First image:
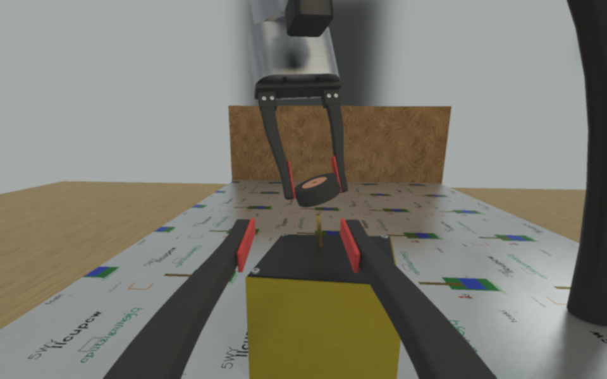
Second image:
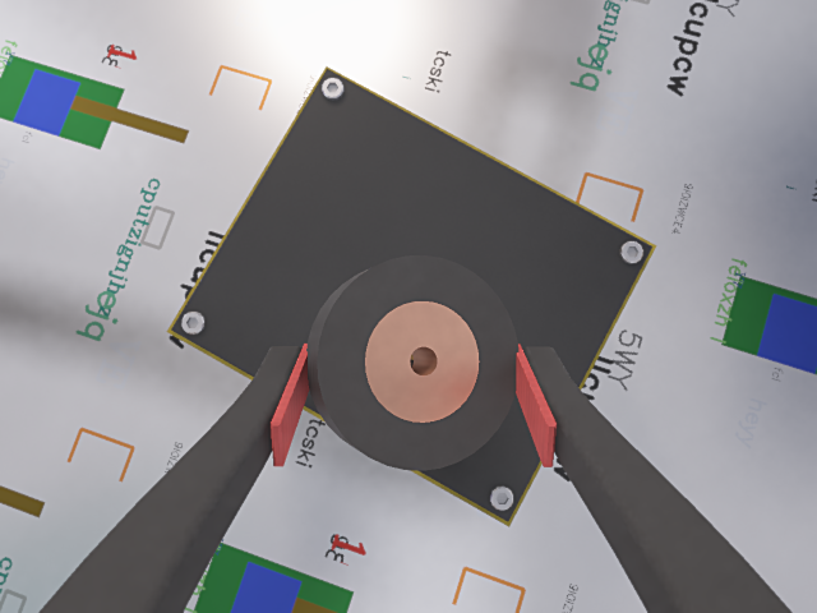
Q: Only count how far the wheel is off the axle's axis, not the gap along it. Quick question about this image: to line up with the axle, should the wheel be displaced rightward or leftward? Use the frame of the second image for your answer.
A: It should be displaced rightward.
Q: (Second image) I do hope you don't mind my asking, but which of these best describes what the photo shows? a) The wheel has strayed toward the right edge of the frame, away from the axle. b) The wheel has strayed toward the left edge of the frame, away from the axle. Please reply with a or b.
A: b
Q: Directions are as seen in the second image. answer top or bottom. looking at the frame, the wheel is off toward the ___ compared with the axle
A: bottom
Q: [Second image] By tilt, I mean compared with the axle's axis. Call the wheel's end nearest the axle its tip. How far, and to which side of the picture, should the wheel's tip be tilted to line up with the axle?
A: 17.7° to the right
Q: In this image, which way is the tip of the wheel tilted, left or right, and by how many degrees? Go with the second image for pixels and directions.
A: Left, 17.7 degrees
